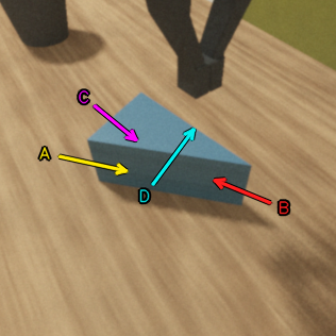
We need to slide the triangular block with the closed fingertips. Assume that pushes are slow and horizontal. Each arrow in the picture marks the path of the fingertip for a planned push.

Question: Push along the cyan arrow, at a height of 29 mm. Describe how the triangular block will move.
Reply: It slides, and turns counterclockwise by about 50° (seen from above).
